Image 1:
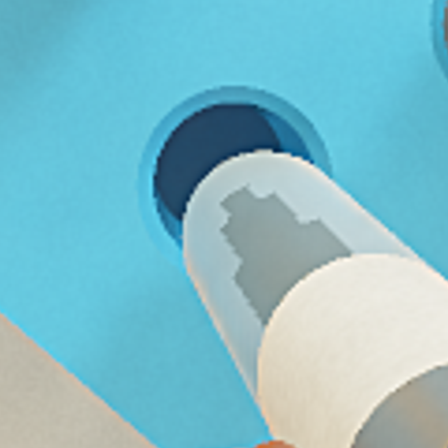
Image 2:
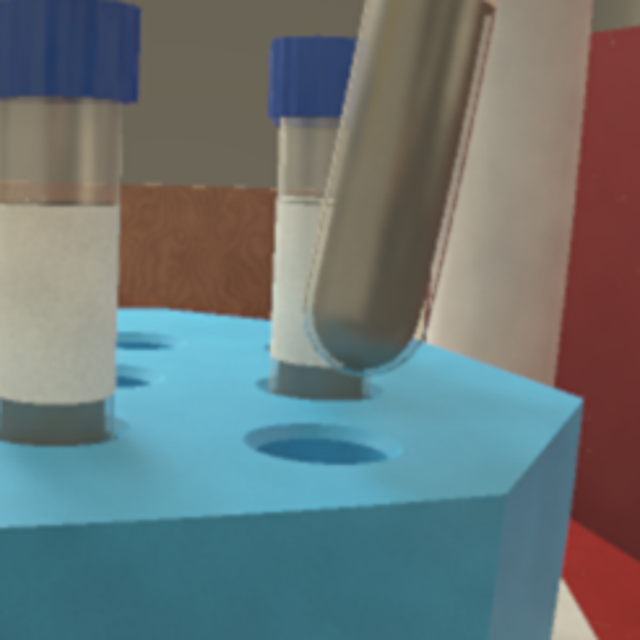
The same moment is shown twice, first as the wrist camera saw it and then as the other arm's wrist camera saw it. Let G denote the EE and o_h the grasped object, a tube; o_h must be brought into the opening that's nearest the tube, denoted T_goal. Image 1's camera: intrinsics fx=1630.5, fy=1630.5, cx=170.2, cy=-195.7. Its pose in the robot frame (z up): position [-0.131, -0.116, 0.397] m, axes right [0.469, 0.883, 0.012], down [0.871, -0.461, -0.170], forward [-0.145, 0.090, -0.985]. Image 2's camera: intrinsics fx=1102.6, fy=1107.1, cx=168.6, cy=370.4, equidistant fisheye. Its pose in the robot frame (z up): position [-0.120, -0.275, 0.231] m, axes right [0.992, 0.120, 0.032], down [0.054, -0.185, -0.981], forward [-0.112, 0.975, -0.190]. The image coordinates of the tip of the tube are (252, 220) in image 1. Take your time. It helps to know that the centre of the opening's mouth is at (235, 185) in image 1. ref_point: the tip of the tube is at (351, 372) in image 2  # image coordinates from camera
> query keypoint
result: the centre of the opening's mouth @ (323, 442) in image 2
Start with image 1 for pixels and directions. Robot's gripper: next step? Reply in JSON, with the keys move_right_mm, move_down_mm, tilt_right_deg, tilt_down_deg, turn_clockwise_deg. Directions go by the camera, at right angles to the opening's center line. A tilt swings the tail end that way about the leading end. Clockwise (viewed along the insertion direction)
{"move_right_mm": -1.4, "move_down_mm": -3.3, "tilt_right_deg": -6, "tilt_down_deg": -8, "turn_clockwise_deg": 0}
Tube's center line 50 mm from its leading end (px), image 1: (351, 346)
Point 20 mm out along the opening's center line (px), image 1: (244, 196)
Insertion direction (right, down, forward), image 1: [-0.01, 0.17, 0.99]
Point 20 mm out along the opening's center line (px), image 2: (331, 311)
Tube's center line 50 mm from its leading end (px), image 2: (423, 43)
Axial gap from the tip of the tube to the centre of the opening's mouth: 11.0 mm
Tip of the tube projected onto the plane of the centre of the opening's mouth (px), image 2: (347, 444)
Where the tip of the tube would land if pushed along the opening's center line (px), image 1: (247, 213)
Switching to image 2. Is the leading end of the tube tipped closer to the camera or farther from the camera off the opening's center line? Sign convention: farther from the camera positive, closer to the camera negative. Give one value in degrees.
-2
